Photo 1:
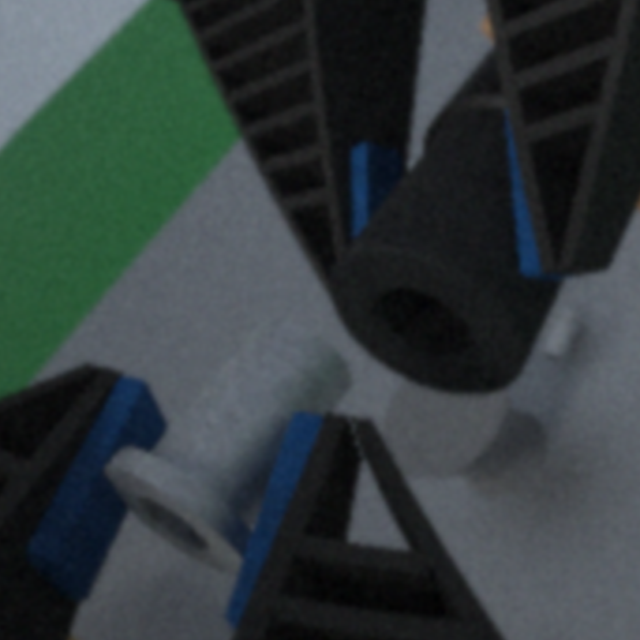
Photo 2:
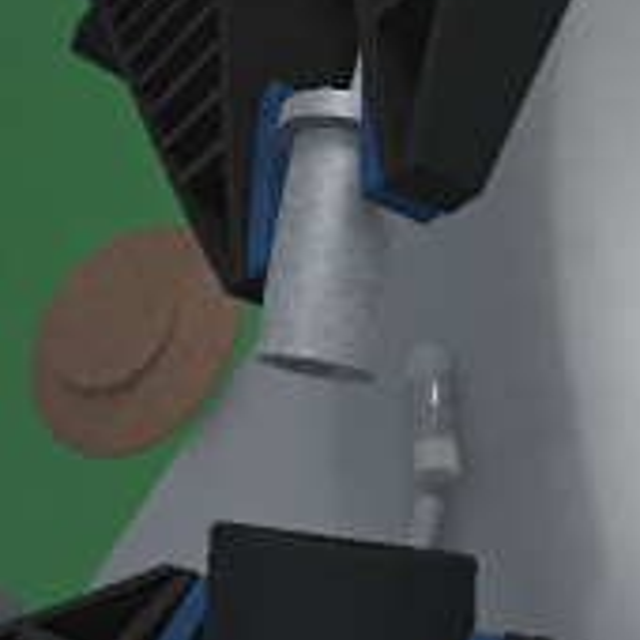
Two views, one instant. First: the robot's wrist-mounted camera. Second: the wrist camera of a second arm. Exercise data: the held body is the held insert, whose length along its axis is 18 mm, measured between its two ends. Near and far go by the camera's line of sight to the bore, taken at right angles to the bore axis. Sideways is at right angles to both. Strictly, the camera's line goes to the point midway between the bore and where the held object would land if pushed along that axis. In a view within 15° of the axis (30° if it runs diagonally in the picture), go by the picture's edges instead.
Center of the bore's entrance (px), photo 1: [421, 328]
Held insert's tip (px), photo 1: [304, 357]
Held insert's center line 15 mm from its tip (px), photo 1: [198, 492]
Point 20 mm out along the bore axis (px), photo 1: [313, 493]
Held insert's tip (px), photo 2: [316, 369]
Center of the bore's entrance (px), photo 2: [343, 541]
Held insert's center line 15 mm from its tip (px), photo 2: [346, 167]
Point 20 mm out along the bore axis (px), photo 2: [367, 284]
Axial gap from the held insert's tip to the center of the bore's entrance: 12 mm
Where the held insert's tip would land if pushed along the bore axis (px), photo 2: [300, 539]
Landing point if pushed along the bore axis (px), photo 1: [371, 269]
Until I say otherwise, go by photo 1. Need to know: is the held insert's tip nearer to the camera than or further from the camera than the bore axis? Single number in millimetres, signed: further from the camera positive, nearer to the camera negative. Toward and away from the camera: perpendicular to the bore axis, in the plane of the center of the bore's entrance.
-4
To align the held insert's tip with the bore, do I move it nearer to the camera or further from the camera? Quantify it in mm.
Further, 4 mm
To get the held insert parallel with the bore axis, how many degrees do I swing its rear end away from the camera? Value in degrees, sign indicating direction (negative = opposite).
0
